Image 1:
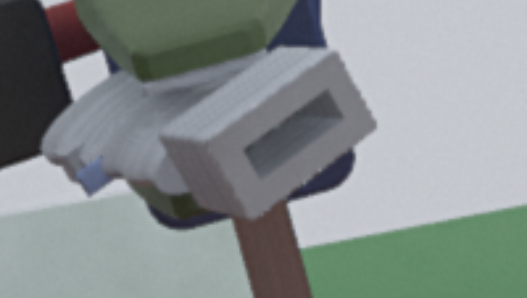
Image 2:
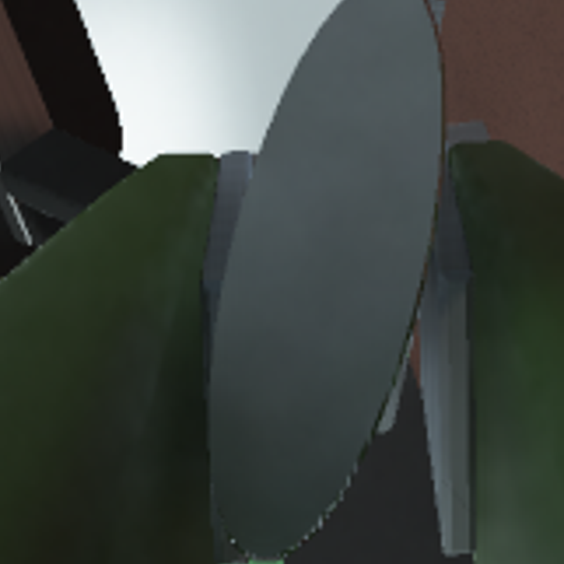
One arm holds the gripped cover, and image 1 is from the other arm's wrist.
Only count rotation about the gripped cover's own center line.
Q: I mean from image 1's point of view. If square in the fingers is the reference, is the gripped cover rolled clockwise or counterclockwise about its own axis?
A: counterclockwise
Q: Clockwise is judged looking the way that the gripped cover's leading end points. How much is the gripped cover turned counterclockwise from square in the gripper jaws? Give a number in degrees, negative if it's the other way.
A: -15.6
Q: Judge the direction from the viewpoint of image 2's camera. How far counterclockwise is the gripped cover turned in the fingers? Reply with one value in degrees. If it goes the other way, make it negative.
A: -15.6
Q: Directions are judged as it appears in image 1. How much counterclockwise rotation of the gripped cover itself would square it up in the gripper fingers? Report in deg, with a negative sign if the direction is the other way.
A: -15.6
